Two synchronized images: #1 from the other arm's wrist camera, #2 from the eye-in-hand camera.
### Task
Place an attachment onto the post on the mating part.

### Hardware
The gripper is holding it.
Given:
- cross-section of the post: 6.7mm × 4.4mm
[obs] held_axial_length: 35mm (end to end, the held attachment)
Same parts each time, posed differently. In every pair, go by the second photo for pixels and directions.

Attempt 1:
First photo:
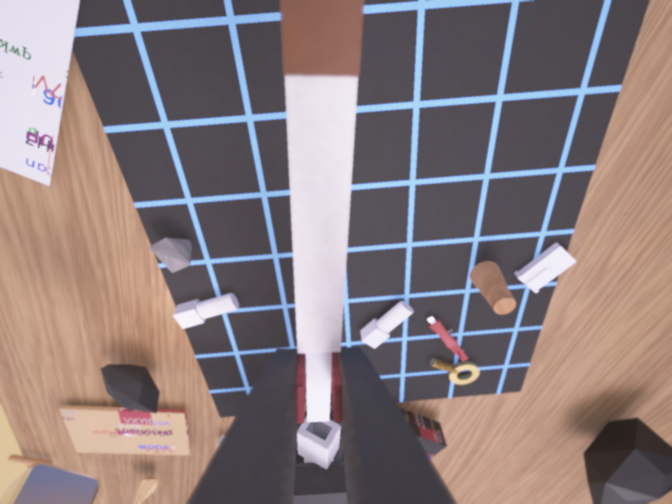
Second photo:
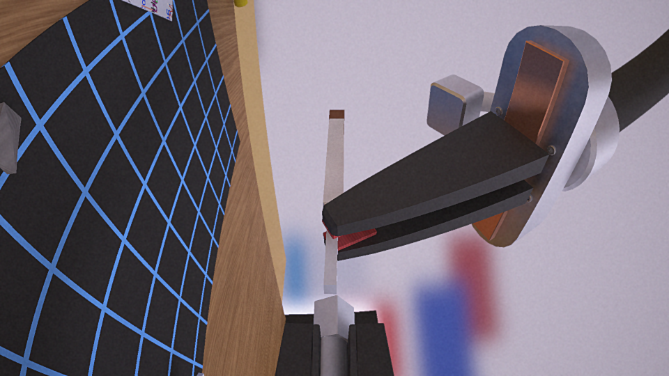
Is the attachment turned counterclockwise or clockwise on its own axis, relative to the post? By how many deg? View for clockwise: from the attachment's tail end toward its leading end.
counterclockwise, 32°

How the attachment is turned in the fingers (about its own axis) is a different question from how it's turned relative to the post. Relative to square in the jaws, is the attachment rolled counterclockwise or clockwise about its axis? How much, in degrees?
counterclockwise, 32°

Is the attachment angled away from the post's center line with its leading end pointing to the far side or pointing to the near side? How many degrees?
0°

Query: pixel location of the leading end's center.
(334, 304)

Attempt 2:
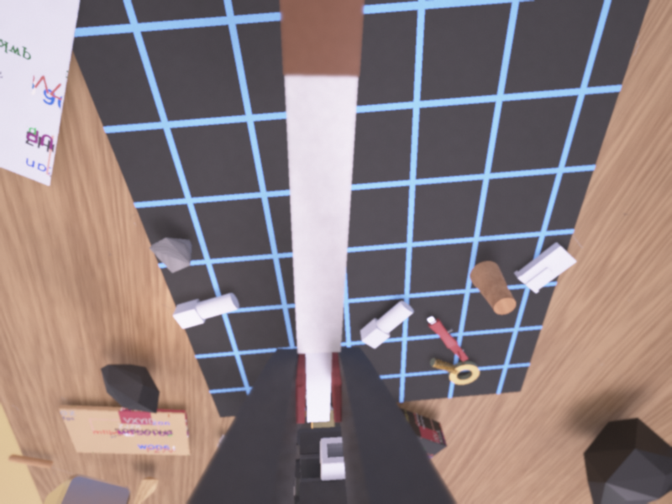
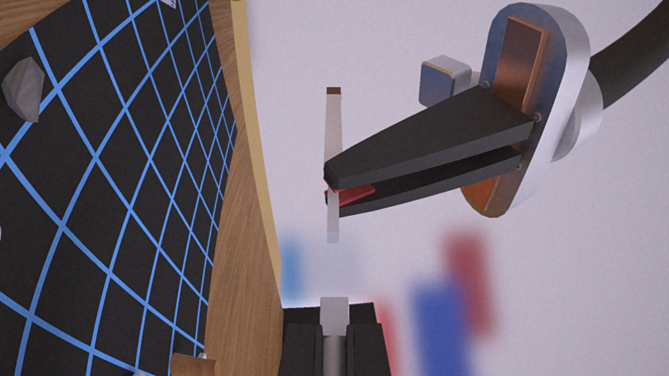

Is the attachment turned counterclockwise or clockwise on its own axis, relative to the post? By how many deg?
0°

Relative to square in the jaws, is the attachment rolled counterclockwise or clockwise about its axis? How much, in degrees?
0°

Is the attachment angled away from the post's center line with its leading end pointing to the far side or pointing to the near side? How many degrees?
0°

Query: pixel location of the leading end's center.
(334, 304)
